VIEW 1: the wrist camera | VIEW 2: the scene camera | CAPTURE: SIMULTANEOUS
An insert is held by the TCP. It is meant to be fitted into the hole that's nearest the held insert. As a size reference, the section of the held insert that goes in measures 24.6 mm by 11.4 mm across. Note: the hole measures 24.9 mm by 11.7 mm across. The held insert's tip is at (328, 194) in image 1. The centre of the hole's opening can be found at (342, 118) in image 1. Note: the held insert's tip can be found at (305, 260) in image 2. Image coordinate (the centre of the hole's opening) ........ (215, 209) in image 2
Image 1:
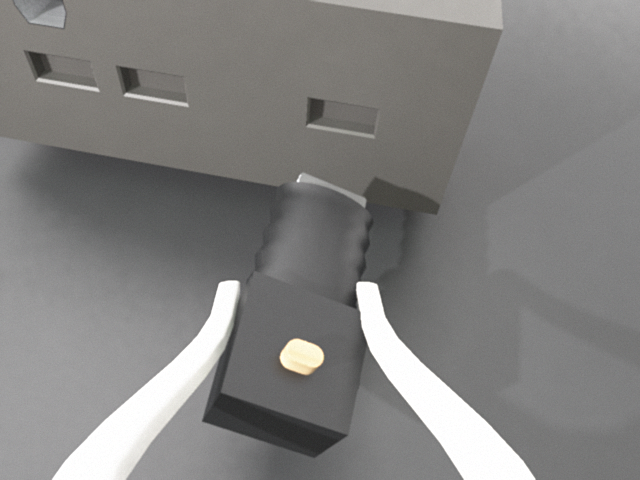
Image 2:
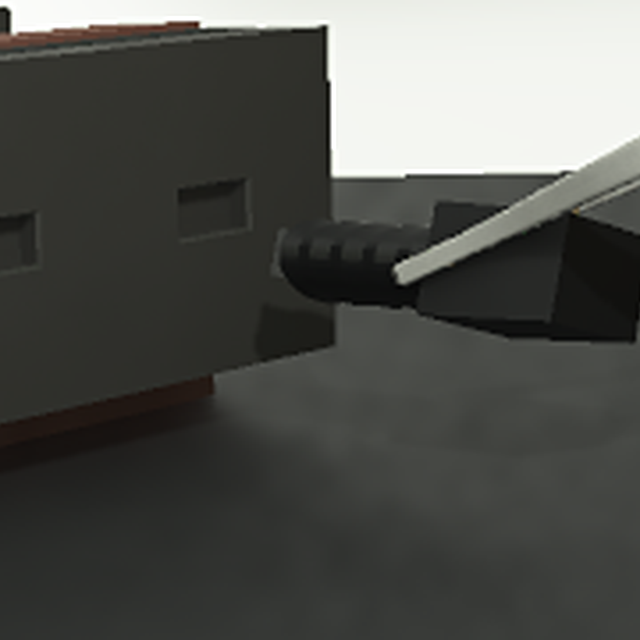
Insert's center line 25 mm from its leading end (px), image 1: (315, 249)
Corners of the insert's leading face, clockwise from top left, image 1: (303, 172), (364, 197), (352, 216), (292, 191)
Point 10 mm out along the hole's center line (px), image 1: (337, 135)
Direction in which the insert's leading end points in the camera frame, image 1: [0.19, -0.76, 0.62]
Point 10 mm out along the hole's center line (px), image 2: (244, 211)
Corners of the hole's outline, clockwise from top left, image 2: (179, 192), (247, 181), (249, 227), (181, 239)
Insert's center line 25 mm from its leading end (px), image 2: (386, 265)
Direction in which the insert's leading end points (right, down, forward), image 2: [-0.64, -0.15, 0.75]
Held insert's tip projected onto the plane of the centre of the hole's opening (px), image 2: (218, 254)
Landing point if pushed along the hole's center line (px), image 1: (341, 142)
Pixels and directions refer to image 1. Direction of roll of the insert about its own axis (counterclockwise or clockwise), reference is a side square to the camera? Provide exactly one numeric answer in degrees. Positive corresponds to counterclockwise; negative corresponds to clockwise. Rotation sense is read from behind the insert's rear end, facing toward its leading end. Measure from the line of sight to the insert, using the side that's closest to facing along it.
-12
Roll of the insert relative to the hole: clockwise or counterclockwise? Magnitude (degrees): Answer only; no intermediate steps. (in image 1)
17° clockwise
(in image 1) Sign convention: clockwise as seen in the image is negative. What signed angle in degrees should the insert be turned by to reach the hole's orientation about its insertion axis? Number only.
17
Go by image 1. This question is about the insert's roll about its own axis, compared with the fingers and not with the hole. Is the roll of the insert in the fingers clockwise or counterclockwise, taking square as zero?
Clockwise
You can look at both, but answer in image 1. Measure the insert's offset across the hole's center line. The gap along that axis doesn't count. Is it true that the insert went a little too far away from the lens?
Yes
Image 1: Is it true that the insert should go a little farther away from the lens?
No
